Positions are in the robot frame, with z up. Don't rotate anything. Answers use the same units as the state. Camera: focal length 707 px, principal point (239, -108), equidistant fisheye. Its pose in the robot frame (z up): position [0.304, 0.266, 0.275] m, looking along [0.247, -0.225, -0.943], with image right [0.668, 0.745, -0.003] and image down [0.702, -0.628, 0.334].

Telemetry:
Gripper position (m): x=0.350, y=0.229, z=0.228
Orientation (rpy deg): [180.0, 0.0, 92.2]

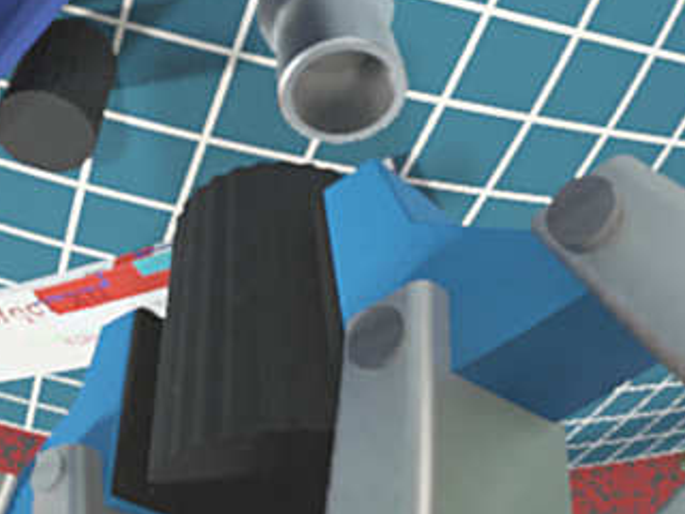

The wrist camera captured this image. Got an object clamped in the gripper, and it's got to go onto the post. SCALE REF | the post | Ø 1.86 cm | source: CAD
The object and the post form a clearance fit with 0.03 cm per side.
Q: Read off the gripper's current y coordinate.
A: 0.229
